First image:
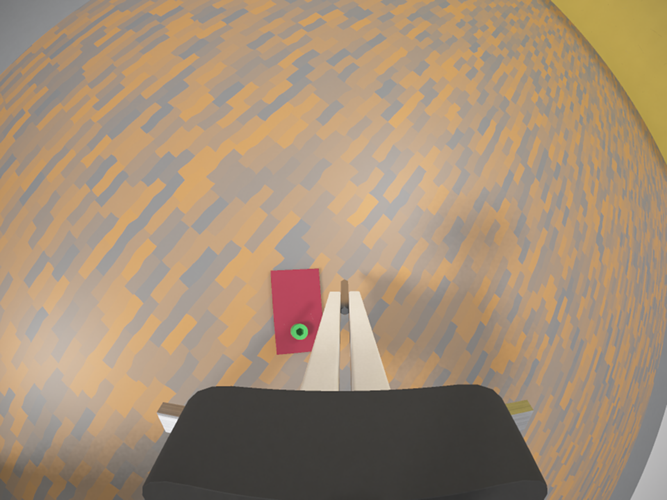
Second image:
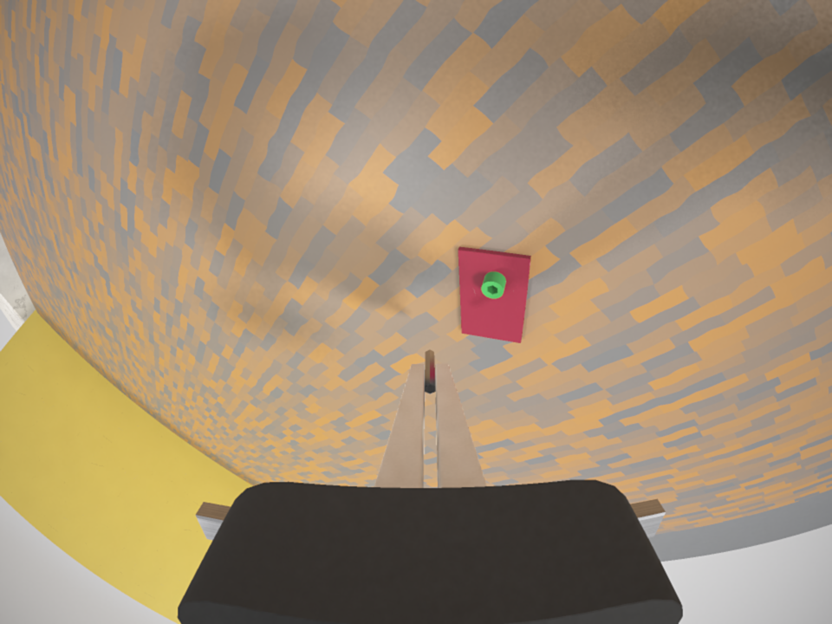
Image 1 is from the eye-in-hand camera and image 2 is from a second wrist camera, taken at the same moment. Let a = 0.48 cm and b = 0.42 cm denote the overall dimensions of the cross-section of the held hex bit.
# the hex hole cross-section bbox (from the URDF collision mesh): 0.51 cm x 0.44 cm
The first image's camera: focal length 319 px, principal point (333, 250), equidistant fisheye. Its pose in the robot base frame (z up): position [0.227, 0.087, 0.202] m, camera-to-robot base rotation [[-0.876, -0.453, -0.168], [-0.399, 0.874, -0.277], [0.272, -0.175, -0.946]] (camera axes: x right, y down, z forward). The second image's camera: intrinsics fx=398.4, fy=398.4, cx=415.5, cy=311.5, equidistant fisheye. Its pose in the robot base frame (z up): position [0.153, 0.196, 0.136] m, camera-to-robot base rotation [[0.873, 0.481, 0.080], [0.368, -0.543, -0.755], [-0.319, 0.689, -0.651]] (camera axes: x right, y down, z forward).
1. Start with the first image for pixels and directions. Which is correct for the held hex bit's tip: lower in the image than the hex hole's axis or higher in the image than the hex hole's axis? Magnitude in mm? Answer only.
29 mm higher
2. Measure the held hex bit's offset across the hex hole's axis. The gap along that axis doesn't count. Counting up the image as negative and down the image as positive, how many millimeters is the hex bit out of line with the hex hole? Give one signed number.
-29 mm
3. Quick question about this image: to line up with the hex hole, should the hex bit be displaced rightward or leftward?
It should be displaced leftward.
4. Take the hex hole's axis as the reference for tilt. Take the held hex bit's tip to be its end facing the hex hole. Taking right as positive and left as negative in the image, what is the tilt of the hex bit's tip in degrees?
15°
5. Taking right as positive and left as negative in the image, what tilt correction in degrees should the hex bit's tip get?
-15°
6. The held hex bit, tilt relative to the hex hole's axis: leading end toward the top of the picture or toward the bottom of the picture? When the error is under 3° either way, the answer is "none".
Up
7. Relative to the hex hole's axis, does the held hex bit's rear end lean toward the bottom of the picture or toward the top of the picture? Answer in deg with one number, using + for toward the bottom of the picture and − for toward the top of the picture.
28
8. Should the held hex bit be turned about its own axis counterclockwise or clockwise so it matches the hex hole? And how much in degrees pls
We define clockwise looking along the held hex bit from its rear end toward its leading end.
Hard to tell from this view: probably between 19° clockwise and 10° counterclockwise. I'd look again from closer, or from another side.
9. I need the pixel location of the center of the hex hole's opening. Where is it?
(300, 331)
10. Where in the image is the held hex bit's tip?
(344, 282)
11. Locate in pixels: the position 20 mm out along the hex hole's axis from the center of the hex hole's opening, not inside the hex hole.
(306, 334)
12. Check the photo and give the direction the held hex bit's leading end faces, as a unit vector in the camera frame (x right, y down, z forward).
[0.03, -0.31, 0.95]
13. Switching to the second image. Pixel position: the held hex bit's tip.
(429, 354)
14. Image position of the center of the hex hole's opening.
(492, 290)
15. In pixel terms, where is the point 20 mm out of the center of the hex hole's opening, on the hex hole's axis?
(482, 323)
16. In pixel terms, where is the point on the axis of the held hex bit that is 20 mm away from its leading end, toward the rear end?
(429, 373)
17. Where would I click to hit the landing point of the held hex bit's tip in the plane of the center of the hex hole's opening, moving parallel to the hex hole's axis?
(441, 324)
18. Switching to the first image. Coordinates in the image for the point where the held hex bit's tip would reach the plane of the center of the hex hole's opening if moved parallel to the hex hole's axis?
(335, 285)
